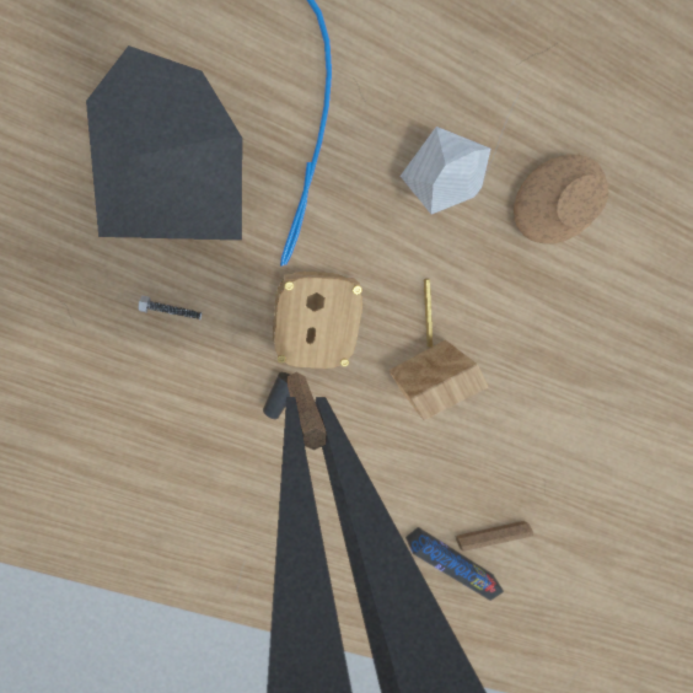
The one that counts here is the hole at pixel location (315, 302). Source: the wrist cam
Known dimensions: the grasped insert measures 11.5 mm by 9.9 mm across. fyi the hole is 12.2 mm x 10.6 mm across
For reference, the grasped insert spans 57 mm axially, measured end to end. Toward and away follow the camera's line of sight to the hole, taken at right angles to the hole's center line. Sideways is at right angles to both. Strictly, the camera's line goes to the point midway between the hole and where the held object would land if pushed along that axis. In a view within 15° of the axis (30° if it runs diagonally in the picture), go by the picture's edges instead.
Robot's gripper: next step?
Swing the grasped insert's tail end 2° left and 4° to the far side, pivoting on its tip. Roll it 4° clockwise, as seen from its tail end. Shift the grasped insert 26.5 mm right and 32.6 mm to the near side. Then push it straight in.
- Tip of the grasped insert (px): (296, 380)
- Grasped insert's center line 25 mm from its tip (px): (302, 402)
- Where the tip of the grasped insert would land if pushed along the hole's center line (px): (291, 363)
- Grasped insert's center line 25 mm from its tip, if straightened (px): (302, 405)
